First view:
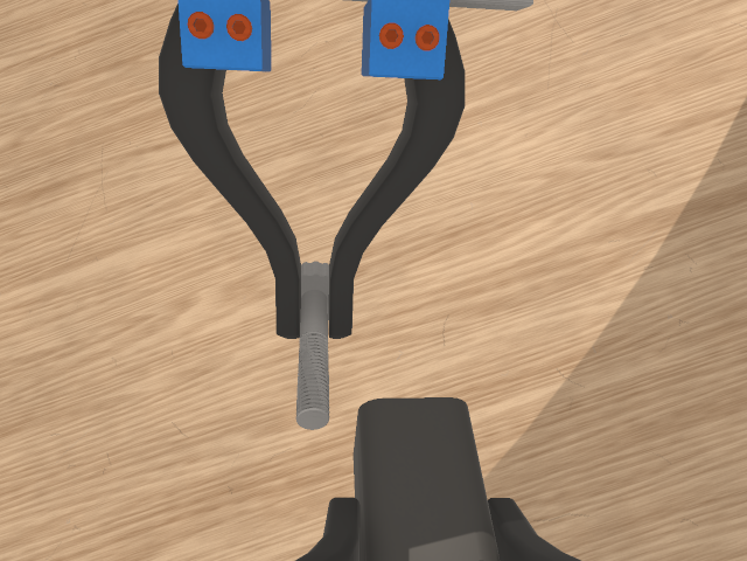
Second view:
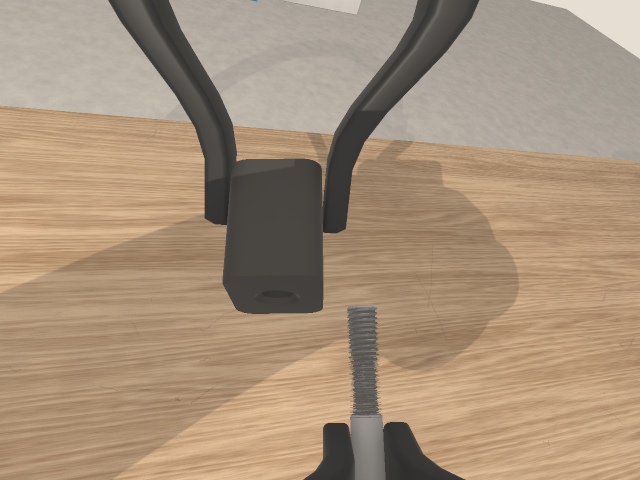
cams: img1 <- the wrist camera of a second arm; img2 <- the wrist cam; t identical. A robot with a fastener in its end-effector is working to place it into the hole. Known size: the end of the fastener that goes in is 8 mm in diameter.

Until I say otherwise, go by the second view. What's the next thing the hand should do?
Tilt the fastener's tail end 8 degrees to the near side, pivoting on its tip. Shift the fastener 22.1 mm left and 2.0 mm to the far side. Then guide it straight in.
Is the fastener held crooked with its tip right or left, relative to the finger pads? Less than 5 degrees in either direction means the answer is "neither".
neither
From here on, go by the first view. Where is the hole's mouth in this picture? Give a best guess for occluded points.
[406, 435]
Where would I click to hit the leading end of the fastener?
[312, 420]
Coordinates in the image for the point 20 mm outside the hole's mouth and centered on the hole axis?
[398, 366]
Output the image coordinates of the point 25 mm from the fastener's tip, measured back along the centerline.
[313, 345]
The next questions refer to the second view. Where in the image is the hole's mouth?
[277, 298]
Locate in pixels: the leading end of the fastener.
[361, 307]
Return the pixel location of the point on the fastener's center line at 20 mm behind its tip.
[365, 389]
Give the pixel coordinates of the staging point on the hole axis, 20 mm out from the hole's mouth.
[274, 376]
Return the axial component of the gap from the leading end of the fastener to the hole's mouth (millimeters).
3.4 mm
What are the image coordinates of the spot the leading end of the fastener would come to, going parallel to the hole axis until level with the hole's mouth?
[361, 295]
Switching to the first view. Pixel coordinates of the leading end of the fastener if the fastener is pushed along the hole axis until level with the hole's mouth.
[312, 433]
